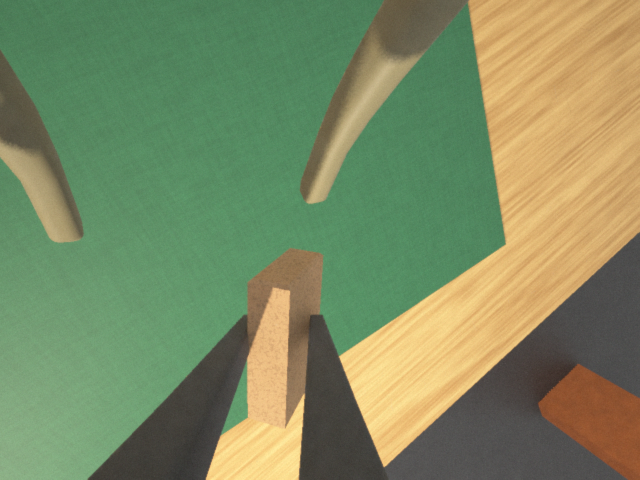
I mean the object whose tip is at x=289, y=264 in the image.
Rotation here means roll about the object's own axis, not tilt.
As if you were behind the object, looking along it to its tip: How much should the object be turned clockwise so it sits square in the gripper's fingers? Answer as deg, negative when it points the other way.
18
